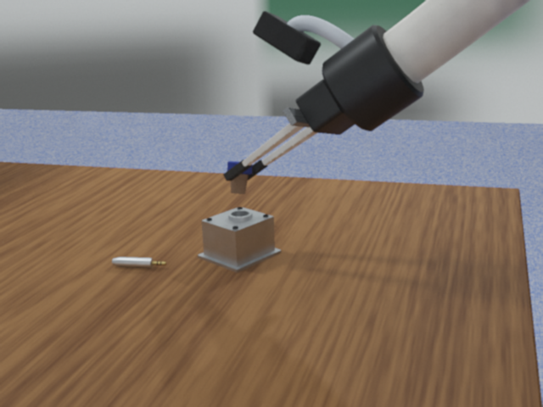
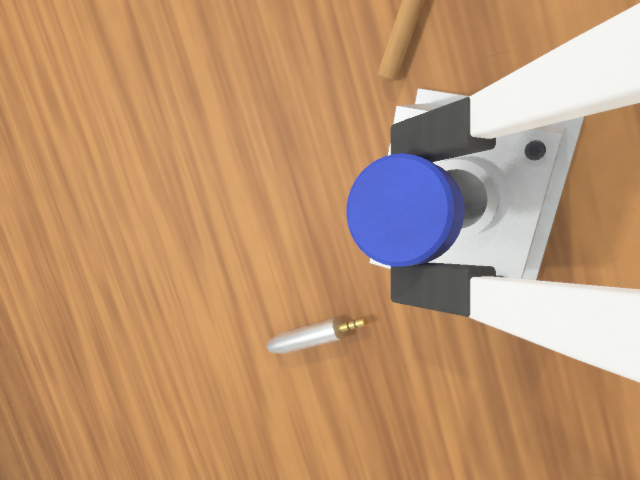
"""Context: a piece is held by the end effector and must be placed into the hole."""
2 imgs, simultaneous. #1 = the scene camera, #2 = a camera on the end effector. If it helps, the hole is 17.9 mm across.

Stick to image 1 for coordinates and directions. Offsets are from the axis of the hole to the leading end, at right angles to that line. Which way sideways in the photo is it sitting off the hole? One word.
left
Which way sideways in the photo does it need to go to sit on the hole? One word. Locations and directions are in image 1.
right
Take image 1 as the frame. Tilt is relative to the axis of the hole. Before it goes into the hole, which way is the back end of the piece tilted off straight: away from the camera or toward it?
The back end is tilted 13° away from the camera.
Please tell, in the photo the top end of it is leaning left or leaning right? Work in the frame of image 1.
right
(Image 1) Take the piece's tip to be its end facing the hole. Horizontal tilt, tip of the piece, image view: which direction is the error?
Left
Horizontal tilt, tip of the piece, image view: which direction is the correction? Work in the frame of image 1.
Right
